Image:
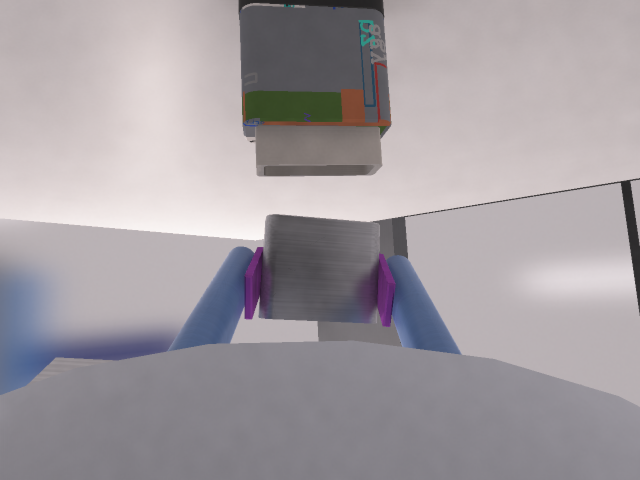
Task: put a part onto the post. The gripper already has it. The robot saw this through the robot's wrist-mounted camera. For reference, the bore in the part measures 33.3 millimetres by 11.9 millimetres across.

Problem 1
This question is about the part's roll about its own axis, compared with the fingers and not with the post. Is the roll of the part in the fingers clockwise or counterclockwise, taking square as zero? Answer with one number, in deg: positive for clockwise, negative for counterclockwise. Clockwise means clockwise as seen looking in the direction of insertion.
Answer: 9
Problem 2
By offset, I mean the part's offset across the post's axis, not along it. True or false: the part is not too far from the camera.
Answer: False
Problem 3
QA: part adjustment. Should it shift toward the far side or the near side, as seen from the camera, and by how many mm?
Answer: Near side, 32 mm
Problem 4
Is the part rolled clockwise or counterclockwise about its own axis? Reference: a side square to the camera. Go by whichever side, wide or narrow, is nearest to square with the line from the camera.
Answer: clockwise
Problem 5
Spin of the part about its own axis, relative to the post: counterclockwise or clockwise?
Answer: clockwise
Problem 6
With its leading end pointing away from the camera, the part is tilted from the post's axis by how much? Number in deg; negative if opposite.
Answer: 1
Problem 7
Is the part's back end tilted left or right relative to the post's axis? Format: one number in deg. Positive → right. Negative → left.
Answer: -6
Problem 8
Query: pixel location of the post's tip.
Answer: (318, 170)
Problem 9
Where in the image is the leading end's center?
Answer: (322, 222)
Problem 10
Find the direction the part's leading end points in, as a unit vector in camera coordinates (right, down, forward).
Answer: [0.05, -0.99, 0.14]
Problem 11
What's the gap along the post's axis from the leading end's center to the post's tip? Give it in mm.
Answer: 8 mm
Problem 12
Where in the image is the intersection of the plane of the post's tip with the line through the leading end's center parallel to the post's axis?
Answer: (320, 198)
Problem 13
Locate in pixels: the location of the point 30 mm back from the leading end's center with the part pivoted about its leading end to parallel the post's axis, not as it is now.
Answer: (326, 313)
